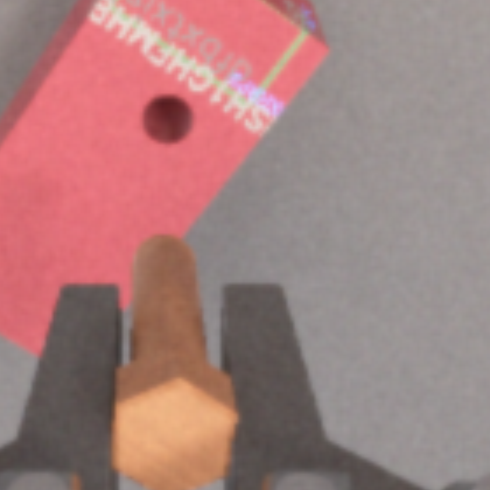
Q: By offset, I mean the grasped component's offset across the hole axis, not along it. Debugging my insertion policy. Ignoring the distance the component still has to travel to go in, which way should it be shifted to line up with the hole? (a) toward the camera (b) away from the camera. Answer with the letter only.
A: a

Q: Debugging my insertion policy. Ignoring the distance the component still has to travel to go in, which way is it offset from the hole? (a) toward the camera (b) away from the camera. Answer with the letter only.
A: b

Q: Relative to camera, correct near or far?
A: Near

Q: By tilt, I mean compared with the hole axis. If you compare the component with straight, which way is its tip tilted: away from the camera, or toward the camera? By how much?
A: Away from the camera, 8.8 degrees

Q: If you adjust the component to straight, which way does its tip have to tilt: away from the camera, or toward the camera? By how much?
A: Toward the camera, 8.8 degrees
